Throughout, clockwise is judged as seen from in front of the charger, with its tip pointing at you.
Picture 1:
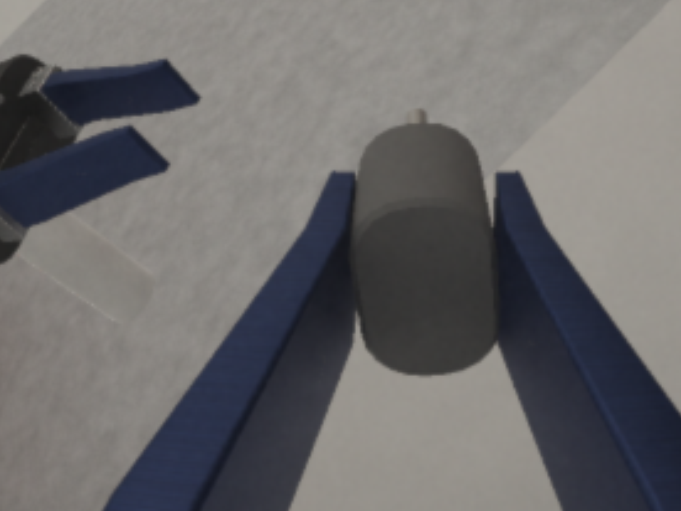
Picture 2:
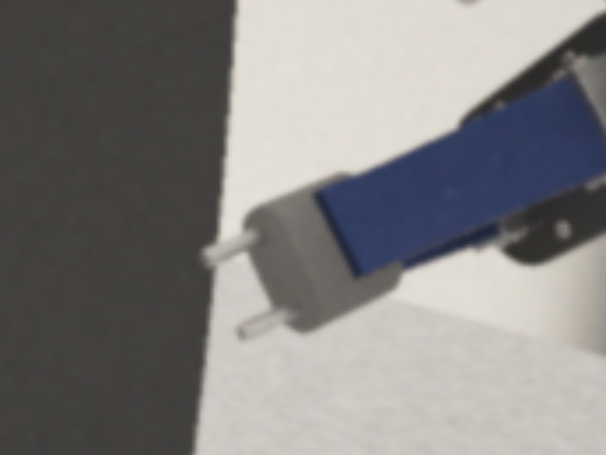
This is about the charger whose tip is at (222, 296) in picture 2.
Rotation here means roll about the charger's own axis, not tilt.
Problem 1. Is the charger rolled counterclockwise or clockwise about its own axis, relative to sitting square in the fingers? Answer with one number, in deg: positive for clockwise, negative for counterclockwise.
5
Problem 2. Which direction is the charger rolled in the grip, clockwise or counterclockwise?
Clockwise
